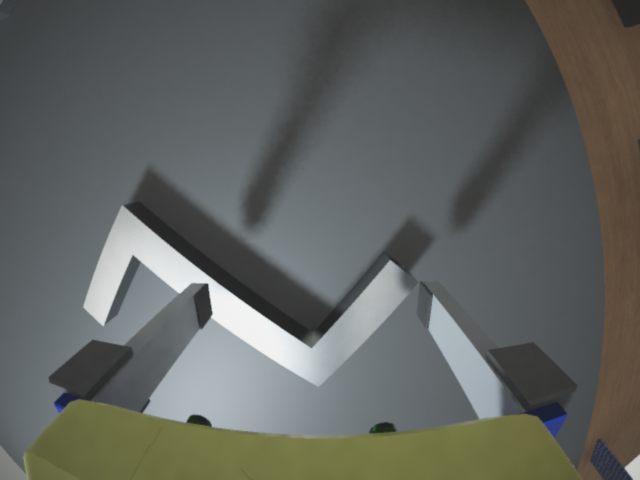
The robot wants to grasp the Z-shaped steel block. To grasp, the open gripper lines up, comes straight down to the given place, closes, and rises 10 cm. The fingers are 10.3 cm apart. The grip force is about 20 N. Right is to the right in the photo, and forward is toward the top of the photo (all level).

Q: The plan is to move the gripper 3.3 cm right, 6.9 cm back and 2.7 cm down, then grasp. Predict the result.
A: A finger catches its edge, and pushes it aside.
